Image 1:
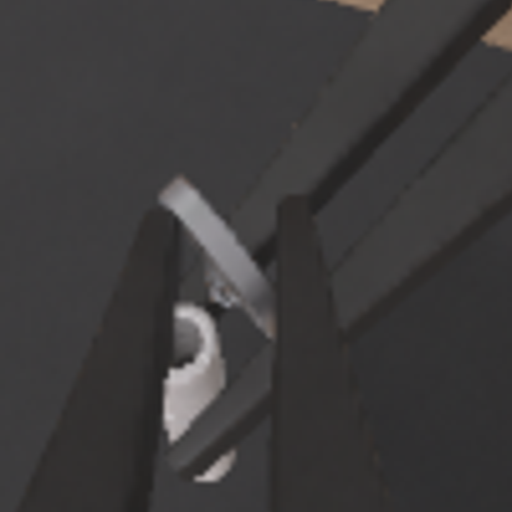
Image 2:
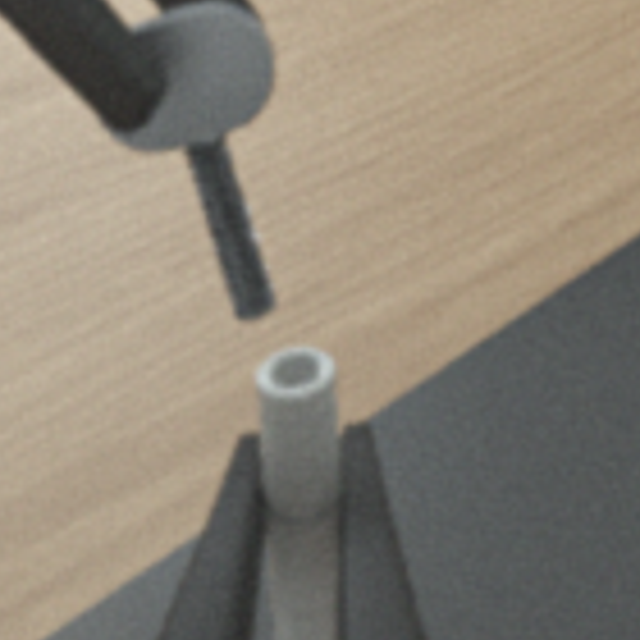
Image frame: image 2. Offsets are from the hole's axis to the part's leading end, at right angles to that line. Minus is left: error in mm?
-3.8 mm
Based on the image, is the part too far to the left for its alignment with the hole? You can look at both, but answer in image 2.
Yes
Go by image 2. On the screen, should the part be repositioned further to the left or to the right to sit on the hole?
It should be repositioned further to the right.
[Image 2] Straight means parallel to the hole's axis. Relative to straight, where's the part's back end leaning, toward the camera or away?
It's leaning away from the camera.
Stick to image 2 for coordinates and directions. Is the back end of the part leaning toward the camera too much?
No
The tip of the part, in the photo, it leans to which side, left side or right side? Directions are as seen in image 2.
right
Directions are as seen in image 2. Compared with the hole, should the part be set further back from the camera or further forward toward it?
Further back
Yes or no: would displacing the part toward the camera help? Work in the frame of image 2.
No
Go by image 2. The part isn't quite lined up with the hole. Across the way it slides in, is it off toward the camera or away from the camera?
toward
